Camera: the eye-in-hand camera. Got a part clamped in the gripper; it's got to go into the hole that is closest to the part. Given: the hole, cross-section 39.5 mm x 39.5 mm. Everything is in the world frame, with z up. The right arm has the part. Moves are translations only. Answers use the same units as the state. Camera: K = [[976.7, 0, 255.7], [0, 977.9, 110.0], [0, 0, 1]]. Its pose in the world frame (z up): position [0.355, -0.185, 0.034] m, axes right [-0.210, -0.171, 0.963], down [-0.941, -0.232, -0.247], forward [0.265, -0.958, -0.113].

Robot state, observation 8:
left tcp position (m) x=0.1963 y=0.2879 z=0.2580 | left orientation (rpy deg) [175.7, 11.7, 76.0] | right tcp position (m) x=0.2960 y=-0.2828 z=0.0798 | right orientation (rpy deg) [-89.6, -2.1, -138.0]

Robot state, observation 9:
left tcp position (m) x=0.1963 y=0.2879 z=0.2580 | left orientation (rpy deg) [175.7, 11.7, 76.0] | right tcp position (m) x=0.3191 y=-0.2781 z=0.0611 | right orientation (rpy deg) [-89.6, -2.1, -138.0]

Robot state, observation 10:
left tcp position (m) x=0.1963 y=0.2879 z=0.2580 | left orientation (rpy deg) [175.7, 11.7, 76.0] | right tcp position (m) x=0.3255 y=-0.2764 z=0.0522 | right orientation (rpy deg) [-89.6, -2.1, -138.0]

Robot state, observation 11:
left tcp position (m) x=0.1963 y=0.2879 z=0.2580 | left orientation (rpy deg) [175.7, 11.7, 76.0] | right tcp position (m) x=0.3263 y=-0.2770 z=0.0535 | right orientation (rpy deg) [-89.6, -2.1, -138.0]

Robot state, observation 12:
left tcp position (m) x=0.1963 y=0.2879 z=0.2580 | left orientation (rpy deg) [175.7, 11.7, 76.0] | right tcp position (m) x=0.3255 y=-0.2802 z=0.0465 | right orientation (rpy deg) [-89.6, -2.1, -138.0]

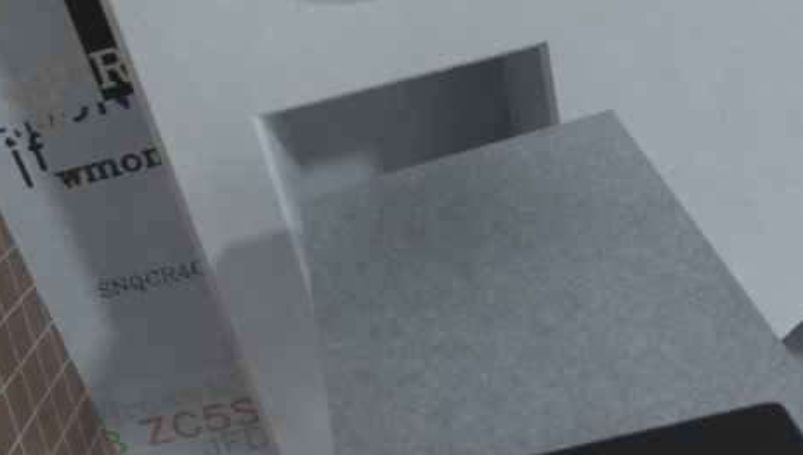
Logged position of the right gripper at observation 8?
x=0.2960 y=-0.2828 z=0.0798

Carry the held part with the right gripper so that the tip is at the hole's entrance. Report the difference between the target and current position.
x=0.0128 y=-0.0120 z=-0.0044

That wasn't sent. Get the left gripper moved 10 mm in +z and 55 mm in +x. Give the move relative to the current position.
x=0.0550 y=0.0000 z=0.0100
